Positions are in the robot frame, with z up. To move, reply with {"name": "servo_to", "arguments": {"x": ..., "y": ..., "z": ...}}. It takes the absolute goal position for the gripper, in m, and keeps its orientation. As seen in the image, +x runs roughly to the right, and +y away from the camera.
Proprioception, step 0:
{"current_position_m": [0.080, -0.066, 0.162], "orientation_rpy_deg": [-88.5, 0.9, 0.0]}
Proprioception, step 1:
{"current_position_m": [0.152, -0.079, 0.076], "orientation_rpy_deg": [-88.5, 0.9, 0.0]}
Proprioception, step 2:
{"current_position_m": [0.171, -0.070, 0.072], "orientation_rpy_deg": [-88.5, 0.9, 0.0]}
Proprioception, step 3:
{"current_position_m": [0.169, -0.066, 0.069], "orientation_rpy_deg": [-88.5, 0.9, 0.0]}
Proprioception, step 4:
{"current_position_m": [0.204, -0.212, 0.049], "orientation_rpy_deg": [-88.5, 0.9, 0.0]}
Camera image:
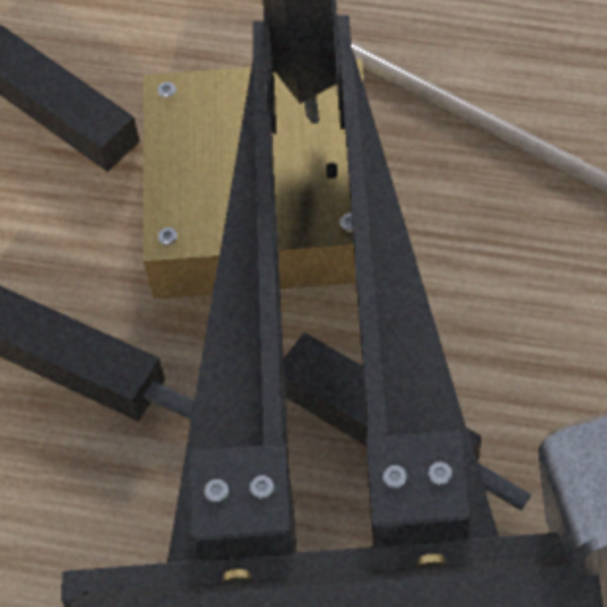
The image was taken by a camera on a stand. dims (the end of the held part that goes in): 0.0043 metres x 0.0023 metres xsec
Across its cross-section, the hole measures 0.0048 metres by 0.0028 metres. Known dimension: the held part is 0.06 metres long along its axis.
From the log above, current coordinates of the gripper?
[0.204, -0.212, 0.049]

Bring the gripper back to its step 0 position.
{"name": "servo_to", "arguments": {"x": 0.080, "y": -0.066, "z": 0.162}}

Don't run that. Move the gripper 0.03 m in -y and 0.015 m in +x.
{"name": "servo_to", "arguments": {"x": 0.219, "y": -0.242, "z": 0.049}}

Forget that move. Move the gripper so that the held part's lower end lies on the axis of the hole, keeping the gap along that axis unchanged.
{"name": "servo_to", "arguments": {"x": 0.207, "y": -0.221, "z": 0.049}}

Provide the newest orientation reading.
[-88.5, 0.9, 0.0]
